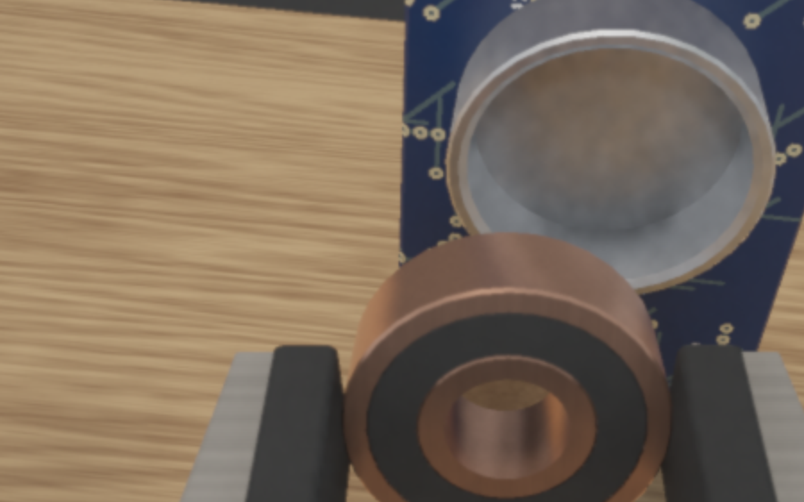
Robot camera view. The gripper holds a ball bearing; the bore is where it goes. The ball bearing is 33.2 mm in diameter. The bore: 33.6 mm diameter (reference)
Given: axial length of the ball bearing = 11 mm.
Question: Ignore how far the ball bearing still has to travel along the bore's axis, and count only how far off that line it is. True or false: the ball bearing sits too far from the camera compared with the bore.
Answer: True
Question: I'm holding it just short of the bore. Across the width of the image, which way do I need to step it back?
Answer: To the right.
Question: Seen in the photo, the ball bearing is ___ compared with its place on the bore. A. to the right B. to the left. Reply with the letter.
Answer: B
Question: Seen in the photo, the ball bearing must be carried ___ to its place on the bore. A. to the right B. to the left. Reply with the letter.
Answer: A
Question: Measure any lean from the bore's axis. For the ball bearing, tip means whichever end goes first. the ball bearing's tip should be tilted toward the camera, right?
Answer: yes
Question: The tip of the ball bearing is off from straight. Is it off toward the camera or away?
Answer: away
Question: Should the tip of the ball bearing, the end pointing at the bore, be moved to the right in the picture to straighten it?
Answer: Yes
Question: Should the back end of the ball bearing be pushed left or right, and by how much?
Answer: Left, 5°
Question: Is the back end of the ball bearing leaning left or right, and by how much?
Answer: Right, 5°
